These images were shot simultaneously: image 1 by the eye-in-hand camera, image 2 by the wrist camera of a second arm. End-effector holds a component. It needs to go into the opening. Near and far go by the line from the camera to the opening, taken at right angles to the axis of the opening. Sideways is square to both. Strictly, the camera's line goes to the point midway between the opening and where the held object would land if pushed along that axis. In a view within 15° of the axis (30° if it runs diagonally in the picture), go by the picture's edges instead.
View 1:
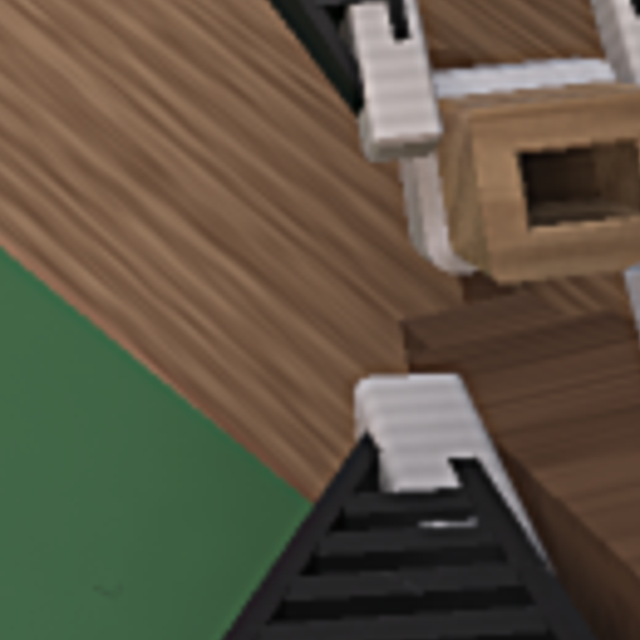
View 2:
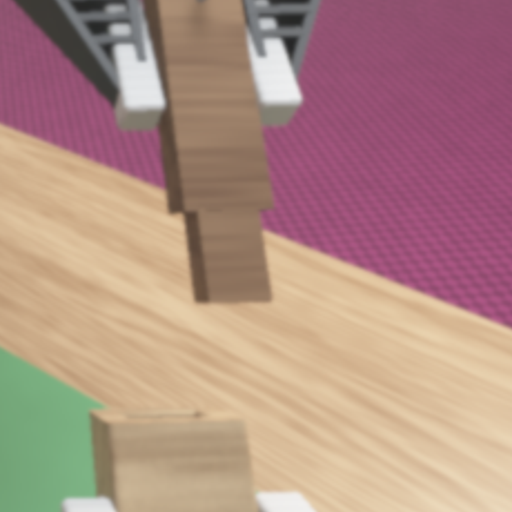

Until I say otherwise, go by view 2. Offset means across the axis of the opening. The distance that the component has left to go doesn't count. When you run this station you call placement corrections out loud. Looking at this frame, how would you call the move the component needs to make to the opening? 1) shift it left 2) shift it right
1
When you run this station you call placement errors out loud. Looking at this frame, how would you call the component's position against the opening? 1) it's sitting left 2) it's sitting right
2
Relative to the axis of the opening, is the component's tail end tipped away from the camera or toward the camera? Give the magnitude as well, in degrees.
0 deg
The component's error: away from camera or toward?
Away from the camera.
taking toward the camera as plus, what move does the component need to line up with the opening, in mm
+11 mm
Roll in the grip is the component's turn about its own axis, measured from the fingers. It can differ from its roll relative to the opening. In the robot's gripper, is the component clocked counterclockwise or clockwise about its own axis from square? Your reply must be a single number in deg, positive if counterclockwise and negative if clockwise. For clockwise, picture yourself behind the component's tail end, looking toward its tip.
8
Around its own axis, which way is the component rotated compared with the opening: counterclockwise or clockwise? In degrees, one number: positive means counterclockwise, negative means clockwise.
6
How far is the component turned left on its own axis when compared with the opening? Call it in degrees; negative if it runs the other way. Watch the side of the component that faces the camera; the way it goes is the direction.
-6
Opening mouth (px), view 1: [585, 185]
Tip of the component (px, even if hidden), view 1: [470, 344]
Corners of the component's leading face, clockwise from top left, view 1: [400, 320], [521, 293], [540, 368], [418, 396]
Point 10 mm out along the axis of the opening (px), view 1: [628, 200]
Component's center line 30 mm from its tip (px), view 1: [611, 455]
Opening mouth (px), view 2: [163, 414]
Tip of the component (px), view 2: [233, 303]
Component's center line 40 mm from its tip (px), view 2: [195, 30]
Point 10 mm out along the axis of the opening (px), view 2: [153, 330]
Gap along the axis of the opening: 0.013 m
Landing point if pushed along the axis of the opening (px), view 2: [247, 403]
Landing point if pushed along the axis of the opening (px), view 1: [428, 311]
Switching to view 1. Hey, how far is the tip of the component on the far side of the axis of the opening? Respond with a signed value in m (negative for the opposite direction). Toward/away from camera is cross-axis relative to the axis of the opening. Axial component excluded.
-0.007
